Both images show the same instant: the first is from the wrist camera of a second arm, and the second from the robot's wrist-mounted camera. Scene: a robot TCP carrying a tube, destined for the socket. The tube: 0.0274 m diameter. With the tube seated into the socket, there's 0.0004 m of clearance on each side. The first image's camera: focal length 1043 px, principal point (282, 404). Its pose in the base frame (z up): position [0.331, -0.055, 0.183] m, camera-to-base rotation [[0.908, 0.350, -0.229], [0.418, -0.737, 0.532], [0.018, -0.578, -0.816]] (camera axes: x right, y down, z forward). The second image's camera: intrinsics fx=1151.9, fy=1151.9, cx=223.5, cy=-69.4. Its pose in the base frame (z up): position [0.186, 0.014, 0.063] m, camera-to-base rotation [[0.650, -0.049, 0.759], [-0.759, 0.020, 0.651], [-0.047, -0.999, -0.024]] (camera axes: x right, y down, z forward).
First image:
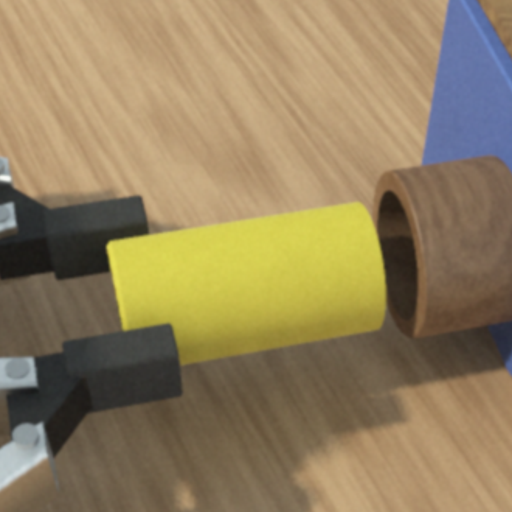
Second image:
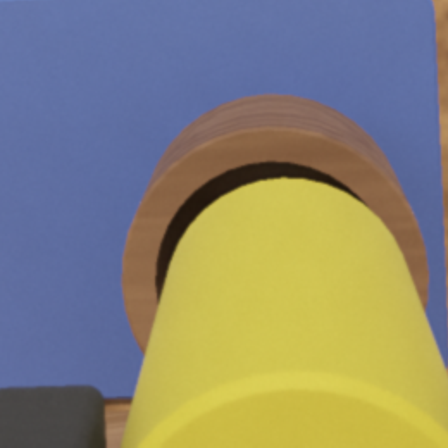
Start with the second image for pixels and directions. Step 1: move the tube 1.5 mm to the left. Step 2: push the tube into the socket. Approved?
Yes. It's already straight, so go ahead.
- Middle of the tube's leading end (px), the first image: (366, 266)
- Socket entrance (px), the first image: (396, 256)
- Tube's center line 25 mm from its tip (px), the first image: (251, 285)
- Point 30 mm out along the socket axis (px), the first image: (261, 279)
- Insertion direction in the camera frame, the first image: [0.97, -0.18, 0.15]
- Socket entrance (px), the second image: (274, 280)
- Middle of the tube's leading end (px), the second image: (288, 301)
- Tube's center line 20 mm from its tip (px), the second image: (291, 375)
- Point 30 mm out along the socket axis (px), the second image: (275, 388)
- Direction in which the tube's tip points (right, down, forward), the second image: [0.04, -0.03, 1.00]
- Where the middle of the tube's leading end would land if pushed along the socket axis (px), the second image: (287, 279)
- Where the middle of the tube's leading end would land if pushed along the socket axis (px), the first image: (398, 260)

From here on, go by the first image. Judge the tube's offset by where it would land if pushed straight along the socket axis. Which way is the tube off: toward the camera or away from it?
Toward the camera, 1.0 mm.

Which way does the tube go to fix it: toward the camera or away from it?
Away from the camera, 1.0 mm.
